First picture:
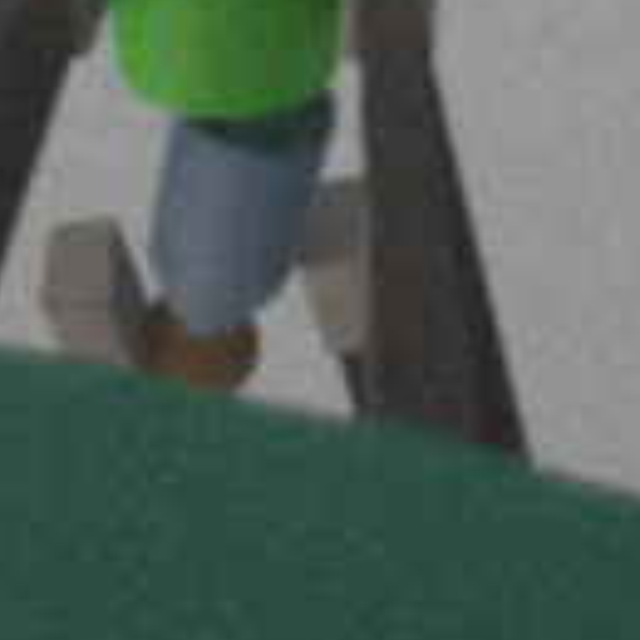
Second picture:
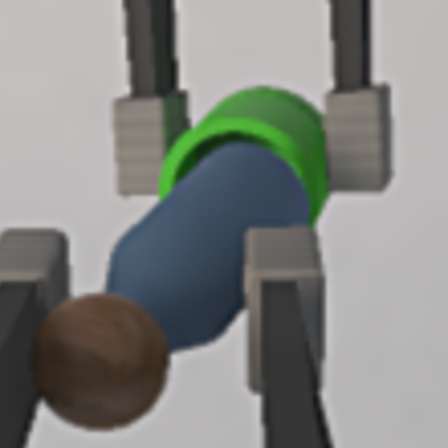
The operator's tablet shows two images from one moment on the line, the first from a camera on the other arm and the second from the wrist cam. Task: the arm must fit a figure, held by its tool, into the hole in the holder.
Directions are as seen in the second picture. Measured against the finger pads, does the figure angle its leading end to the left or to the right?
Right
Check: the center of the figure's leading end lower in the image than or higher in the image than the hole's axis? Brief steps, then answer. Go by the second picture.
Leading end at (252, 199), hole at (238, 197)
Gap along the axis ≈ 5.2 mm
Pushed straight in, it lands at (259, 189)
Its miss has a component of 9.1 px toward the top of the picture
Scale that way ≈ 6.22 px/mm
Offset = 9.1 / 6.22 = 1.5 mm
Answer: Higher
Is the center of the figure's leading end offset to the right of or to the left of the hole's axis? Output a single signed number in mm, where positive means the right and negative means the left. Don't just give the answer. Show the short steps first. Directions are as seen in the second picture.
Leading end at (252, 199), hole at (238, 197)
Gap along the axis ≈ 5.2 mm
Pushed straight in, it lands at (259, 189)
Its miss has a component of 21.2 px to the right
Scale that way ≈ 6.4 px/mm
Offset = 21.2 / 6.4 = 3.3 mm
Answer: 3.3
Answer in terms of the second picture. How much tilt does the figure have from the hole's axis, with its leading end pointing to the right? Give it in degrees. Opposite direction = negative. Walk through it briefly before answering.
Leading end at (252, 199)
50 mm back along its center line: (87, 376)
If it were straight, that would be at (161, 333)
The difference has a component of 81.1 px to the left
At about 8.5 px/mm, that's 81.1 / 8.5 = 9.5 mm
Its tail end leans asin(9.5 / 50) = 11° that way, so its leading end points to the right
Answer: 11
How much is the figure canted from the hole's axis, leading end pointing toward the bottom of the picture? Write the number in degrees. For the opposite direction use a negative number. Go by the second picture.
-8
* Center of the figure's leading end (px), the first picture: (258, 97)
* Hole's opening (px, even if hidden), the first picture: (227, 52)
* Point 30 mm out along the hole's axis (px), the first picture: (235, 253)
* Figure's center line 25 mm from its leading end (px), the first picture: (223, 239)
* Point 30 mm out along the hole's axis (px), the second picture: (189, 264)
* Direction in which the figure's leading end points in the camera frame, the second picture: [0.39, -0.33, 0.86]
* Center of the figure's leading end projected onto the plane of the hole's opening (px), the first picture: (257, 59)
